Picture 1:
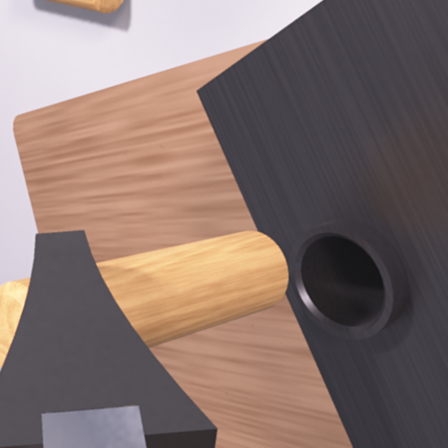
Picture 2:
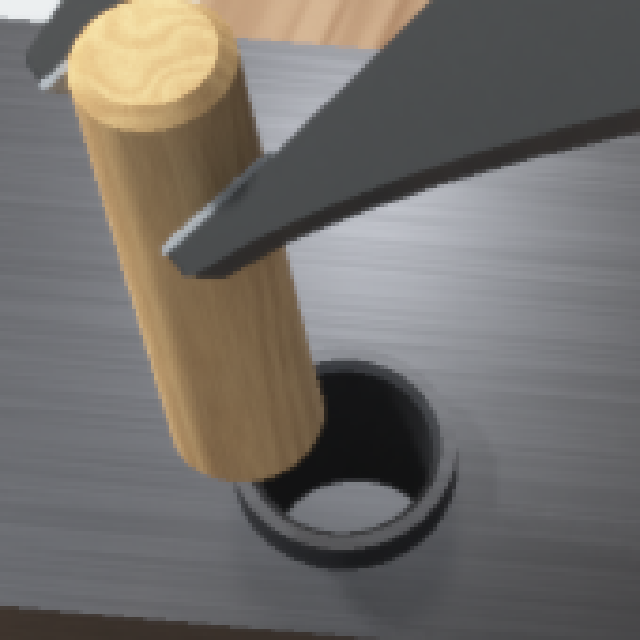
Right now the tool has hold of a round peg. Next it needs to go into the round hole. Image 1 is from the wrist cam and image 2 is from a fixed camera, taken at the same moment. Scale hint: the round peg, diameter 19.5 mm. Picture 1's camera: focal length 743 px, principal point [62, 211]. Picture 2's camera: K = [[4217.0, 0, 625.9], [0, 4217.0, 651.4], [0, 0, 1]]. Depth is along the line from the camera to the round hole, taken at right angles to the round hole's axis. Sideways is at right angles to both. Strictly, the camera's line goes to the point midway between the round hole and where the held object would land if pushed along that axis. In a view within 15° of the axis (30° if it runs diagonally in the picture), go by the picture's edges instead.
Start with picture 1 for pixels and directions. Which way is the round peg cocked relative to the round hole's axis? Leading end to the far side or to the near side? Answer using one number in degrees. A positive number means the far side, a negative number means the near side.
8
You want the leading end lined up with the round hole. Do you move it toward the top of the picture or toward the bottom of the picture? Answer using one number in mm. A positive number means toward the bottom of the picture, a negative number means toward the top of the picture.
11.1
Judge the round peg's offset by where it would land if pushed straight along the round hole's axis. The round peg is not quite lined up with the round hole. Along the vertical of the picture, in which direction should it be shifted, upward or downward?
Downward
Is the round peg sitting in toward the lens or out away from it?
out
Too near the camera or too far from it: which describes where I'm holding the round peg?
Too far from it.
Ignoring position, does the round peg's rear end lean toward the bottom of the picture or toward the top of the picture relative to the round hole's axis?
Up
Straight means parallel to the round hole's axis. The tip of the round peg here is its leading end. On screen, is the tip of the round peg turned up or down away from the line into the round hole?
down
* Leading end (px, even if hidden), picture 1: [258, 269]
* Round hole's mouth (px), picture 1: [337, 282]
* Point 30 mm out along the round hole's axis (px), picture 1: [256, 323]
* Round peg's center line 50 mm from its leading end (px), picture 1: [108, 309]
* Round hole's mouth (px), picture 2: [343, 447]
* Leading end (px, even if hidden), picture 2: [249, 426]
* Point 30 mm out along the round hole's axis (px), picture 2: [332, 340]
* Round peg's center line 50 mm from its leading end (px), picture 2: [185, 185]
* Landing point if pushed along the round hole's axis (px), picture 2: [257, 483]
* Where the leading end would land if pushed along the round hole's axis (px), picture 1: [301, 250]
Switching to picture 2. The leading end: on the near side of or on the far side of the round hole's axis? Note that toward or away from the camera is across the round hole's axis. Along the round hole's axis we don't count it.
Near side
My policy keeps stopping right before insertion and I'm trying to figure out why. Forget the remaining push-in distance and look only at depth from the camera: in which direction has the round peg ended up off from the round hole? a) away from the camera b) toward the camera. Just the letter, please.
b
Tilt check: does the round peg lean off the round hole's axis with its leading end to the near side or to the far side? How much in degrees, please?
Near side, 9°
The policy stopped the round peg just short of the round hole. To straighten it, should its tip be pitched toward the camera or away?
Its tip should be pitched away from the camera.
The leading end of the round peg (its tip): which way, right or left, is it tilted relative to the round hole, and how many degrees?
Right, 4°
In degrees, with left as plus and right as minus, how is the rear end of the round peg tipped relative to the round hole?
+4°
